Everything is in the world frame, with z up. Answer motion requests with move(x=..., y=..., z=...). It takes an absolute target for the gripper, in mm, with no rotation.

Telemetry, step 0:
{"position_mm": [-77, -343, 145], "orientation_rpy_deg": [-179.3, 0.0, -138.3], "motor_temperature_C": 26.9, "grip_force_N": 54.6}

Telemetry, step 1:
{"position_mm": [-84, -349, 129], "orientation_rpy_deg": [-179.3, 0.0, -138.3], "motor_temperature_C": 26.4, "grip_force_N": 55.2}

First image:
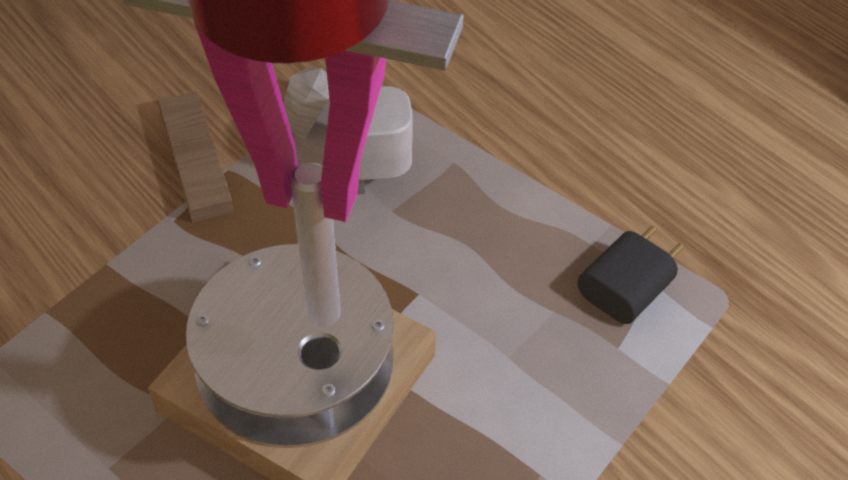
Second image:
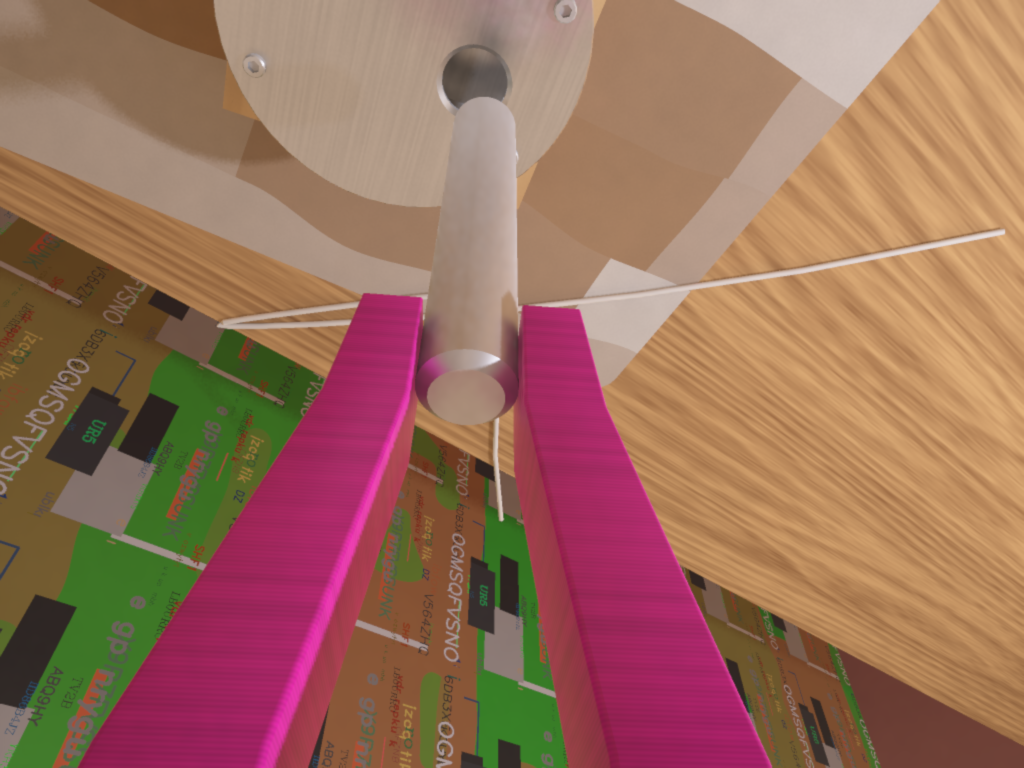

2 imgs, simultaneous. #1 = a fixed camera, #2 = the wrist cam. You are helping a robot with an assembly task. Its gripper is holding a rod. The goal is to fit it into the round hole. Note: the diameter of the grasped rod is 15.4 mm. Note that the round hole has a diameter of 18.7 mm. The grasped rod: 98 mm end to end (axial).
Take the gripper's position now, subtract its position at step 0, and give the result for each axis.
[-7, -6, -16]

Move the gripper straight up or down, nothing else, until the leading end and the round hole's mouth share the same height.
move(x=-84, y=-349, z=99)

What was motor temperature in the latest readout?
26.4 C
